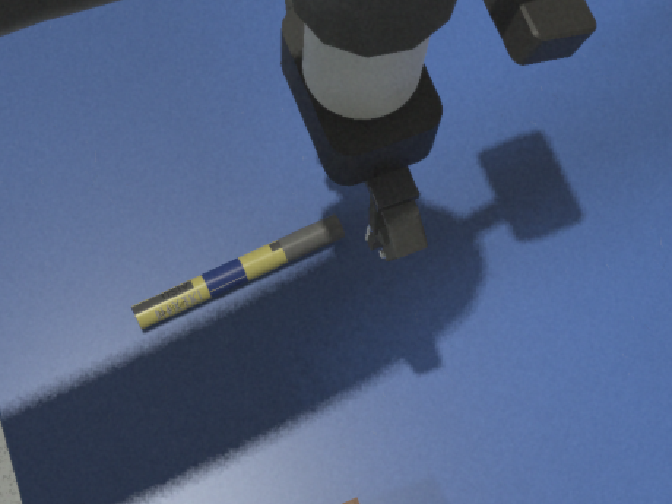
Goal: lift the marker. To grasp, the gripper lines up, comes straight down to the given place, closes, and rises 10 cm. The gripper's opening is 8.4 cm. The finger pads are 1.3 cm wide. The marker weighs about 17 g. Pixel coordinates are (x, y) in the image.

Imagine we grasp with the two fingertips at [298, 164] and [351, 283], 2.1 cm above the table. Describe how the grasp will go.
The fingers miss it, and close on air.
